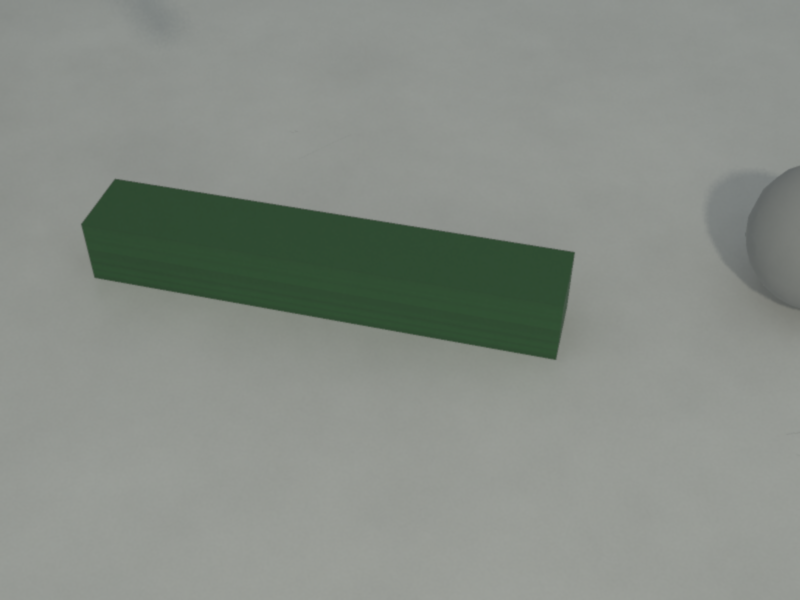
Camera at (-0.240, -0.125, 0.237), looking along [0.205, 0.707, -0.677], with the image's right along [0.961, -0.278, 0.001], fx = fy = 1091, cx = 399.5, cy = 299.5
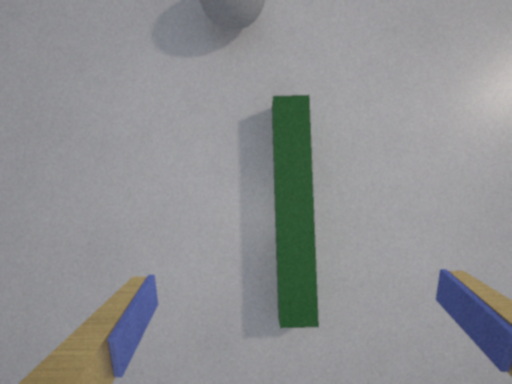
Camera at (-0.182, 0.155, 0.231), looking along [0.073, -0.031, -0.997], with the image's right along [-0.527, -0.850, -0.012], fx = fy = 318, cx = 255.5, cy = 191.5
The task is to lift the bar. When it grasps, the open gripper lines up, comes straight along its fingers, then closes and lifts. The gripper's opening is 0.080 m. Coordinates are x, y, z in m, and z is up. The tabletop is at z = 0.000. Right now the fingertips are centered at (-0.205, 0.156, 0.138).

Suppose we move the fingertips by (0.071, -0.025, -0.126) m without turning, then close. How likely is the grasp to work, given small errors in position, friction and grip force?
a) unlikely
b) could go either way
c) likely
b

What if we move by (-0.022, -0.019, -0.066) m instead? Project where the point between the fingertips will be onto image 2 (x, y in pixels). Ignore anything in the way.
(338, 276)

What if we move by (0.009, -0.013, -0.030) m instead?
(304, 231)

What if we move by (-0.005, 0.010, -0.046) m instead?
(269, 284)

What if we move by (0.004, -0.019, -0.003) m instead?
(342, 238)

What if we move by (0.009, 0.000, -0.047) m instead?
(273, 245)

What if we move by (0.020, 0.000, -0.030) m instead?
(259, 224)
